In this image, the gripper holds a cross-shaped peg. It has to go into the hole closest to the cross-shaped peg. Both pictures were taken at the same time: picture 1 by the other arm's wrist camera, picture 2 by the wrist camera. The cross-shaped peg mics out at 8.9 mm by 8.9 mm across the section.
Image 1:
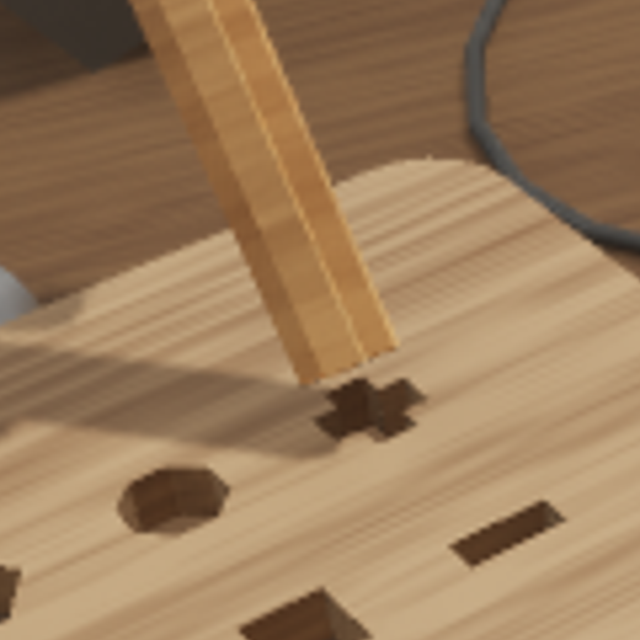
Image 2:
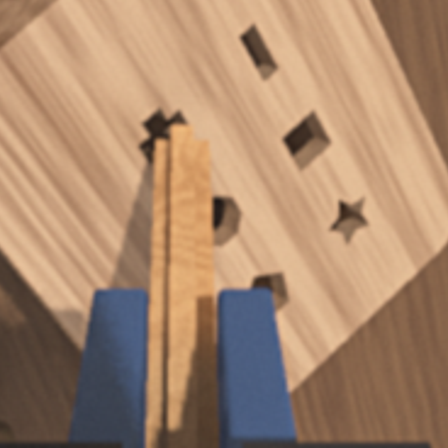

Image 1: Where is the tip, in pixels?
(351, 366)
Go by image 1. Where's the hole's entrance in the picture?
(370, 409)
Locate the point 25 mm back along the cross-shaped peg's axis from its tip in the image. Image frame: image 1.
(228, 84)
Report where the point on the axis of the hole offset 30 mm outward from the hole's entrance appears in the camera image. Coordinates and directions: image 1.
(310, 103)
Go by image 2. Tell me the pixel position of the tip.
(182, 148)
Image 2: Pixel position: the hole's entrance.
(164, 137)
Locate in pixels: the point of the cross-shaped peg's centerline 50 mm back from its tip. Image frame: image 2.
(182, 345)
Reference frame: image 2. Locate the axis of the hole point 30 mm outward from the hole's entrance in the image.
(261, 180)
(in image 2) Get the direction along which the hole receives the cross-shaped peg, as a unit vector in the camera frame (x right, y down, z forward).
[-0.49, -0.38, 0.78]
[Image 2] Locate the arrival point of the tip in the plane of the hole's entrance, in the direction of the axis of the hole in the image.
(167, 141)
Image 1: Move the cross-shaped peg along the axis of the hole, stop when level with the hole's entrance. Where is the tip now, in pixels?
(360, 414)
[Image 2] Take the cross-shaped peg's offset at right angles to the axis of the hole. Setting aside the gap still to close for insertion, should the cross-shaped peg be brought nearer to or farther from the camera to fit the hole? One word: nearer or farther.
nearer
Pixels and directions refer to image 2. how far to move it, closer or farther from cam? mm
closer, 0.9 mm
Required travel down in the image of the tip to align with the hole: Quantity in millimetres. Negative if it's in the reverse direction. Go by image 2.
-0.5
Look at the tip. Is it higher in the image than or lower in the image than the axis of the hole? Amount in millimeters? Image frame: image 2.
Lower, 0.5 mm
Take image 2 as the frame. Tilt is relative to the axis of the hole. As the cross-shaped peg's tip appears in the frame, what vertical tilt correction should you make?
Tip tilted down
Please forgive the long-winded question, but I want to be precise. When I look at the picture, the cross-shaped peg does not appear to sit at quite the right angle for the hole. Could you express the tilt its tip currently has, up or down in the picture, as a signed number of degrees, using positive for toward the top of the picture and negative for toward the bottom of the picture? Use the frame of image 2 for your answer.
+29°
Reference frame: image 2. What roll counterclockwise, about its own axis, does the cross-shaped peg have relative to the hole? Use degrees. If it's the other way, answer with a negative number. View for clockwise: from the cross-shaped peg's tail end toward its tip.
-29
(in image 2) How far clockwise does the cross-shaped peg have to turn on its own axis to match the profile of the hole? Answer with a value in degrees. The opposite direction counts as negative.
-29
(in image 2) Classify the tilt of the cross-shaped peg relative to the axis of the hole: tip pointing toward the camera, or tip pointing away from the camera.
Away
